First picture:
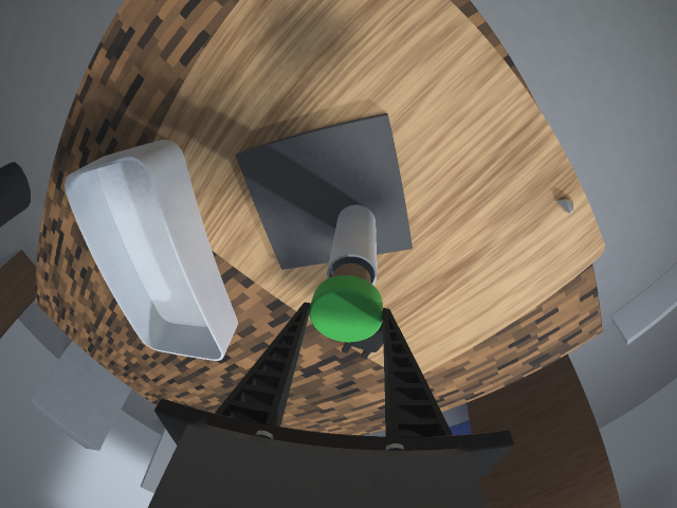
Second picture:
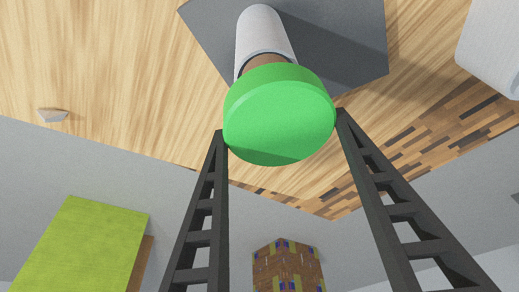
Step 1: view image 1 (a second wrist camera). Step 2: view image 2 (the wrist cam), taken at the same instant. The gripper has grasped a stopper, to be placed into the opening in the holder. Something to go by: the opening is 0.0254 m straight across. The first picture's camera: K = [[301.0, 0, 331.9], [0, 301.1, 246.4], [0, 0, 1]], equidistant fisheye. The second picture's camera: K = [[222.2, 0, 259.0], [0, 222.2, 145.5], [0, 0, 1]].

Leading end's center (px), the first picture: (351, 279)
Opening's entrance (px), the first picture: (351, 275)
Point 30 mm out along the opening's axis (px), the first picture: (348, 313)
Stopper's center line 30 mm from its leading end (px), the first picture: (345, 315)
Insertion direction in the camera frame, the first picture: [0.11, -0.54, 0.84]
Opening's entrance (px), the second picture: (267, 82)
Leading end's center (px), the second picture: (267, 79)
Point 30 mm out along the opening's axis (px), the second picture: (275, 130)
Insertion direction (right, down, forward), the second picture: [-0.06, -0.71, 0.70]
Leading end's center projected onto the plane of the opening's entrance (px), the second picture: (267, 78)
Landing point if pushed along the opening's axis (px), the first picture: (351, 278)
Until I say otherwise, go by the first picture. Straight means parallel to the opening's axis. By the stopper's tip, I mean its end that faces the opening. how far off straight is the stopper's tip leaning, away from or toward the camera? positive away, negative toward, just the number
+2°
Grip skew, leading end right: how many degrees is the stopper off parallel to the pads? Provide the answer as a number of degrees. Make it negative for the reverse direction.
3
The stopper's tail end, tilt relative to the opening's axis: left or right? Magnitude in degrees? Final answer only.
Left, 2°
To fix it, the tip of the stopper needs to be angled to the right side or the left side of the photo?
It needs to be angled to the left side.
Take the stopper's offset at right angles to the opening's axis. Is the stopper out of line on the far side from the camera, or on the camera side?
On the far side from the camera, 1.9 mm.
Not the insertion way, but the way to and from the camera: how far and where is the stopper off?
1.9 mm too far from the camera
